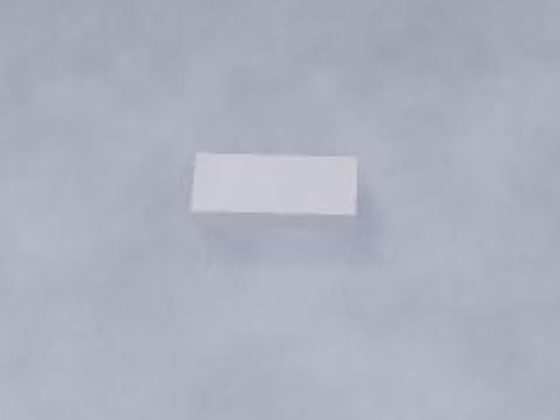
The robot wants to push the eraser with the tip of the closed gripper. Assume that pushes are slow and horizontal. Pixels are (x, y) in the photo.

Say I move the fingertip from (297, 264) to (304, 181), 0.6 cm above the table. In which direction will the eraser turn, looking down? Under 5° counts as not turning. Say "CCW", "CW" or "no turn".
CCW
